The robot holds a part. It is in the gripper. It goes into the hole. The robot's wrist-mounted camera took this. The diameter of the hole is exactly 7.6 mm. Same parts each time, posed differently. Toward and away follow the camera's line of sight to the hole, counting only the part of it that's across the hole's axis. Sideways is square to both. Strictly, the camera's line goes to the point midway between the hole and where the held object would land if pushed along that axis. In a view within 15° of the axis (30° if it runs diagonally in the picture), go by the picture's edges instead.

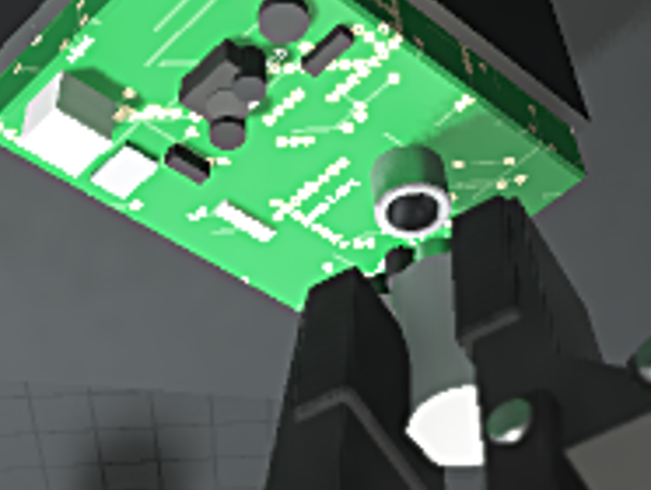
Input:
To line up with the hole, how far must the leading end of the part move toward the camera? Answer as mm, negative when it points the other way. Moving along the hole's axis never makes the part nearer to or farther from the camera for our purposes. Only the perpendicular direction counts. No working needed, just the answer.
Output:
-0.8

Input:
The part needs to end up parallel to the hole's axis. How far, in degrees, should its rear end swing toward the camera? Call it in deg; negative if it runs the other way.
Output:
-3

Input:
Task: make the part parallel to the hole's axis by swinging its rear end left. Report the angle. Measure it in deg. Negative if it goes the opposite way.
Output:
0

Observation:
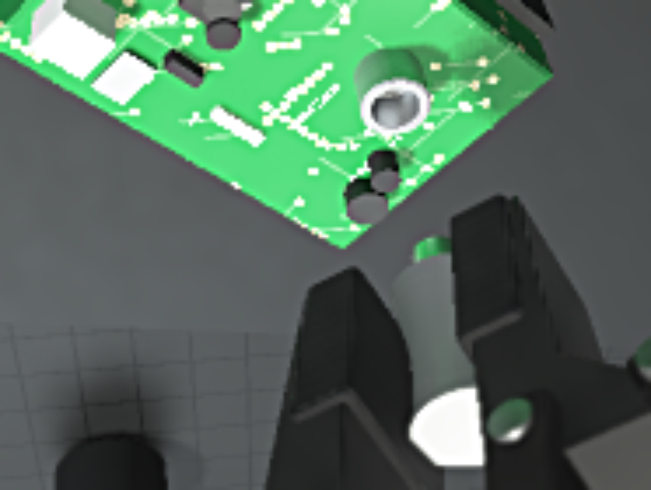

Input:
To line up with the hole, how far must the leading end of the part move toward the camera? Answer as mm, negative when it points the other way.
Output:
1.5

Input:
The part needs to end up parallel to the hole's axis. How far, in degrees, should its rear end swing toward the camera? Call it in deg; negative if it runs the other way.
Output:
-3

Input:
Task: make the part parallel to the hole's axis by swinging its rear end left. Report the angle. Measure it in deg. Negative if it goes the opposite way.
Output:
-2

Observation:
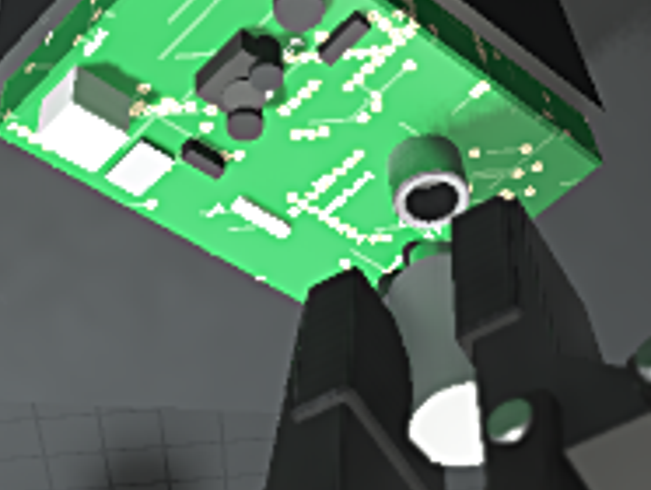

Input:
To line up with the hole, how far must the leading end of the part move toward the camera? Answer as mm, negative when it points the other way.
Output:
1.4

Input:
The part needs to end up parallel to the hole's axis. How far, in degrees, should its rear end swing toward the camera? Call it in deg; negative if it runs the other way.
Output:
-3

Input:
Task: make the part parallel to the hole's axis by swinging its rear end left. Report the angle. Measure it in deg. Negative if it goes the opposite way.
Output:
1

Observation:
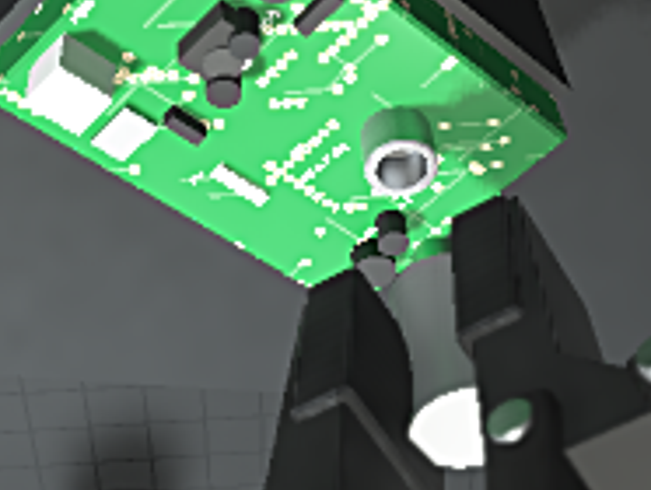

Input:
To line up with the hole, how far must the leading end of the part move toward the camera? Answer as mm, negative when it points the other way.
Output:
-0.6

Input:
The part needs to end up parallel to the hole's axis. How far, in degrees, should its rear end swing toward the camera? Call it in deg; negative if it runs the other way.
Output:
0

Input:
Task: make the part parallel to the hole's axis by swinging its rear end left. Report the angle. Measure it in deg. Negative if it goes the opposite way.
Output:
0

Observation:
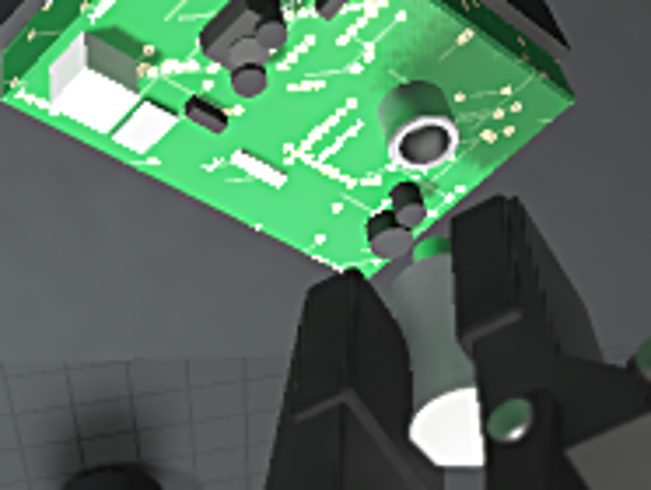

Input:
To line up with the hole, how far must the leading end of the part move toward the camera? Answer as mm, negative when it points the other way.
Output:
-1.3

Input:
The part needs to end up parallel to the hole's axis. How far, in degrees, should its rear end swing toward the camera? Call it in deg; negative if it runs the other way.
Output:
-5

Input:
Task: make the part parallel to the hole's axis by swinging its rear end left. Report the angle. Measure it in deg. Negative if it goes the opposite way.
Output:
-5

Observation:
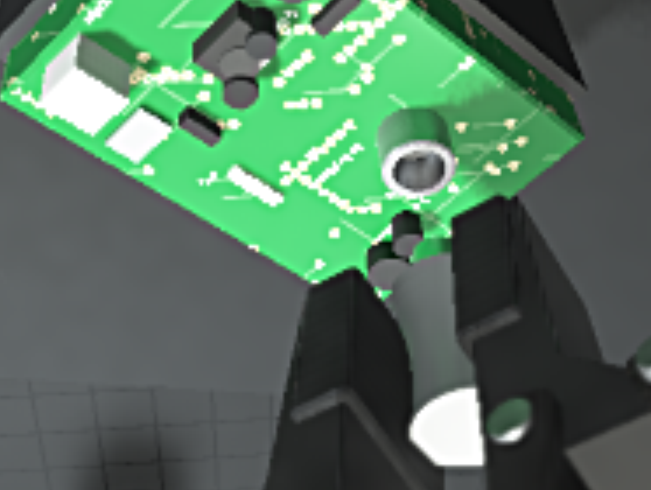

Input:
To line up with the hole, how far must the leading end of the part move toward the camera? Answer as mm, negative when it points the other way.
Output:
0.0

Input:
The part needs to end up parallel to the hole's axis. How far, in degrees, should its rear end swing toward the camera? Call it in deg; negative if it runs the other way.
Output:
0

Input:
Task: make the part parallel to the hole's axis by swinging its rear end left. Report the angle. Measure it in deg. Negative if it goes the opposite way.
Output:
0

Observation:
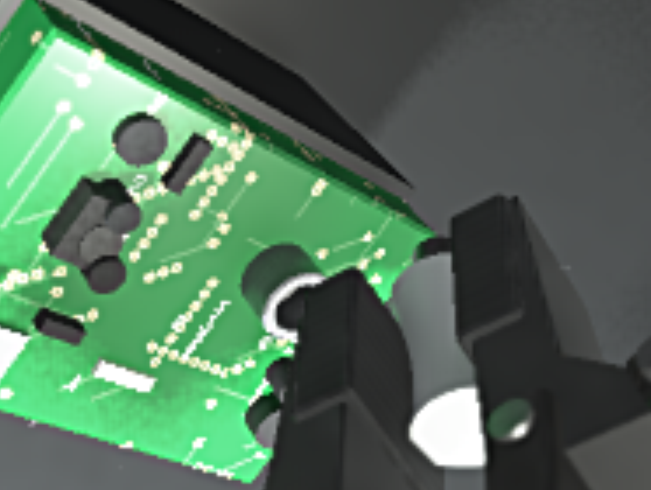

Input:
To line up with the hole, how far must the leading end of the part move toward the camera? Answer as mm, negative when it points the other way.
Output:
-0.3

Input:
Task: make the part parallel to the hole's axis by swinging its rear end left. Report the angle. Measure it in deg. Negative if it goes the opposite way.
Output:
-23
